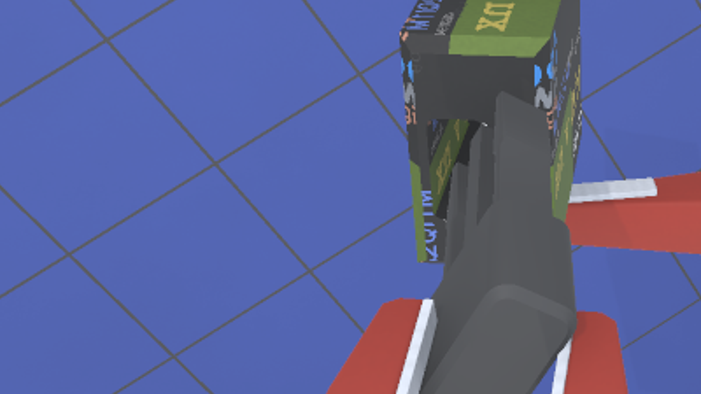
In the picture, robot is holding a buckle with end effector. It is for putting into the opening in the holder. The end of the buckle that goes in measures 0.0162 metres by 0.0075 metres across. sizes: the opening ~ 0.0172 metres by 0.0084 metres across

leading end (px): [499, 141]
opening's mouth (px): [457, 170]
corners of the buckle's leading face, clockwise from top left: [501, 90], [547, 112], [497, 191], [451, 170]
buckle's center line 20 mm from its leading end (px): [497, 223]
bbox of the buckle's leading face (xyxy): [451, 90, 547, 191]
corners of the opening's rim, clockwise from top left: [425, 118], [483, 120], [488, 221], [433, 218]
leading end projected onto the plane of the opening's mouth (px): [502, 130]
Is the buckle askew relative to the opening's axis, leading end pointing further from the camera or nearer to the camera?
further
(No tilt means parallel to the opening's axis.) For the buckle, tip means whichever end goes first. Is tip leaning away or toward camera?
away
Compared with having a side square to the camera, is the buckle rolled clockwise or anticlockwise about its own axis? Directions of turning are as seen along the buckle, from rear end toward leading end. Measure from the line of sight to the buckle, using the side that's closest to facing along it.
clockwise
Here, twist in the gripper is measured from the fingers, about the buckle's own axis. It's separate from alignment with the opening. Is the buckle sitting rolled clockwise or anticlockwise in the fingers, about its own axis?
clockwise
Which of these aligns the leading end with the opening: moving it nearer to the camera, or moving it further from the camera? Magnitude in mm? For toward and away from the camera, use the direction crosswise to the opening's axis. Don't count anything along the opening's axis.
9 mm further
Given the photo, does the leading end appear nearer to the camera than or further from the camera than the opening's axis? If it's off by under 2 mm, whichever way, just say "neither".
nearer
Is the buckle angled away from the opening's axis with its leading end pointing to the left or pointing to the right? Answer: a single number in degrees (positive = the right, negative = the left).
-8
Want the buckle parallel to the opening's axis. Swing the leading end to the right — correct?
yes
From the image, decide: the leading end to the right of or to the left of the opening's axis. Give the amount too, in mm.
4 mm right
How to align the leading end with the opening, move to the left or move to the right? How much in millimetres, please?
4 mm left
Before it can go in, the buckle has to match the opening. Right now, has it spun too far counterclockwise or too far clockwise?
clockwise
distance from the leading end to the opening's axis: 10 mm
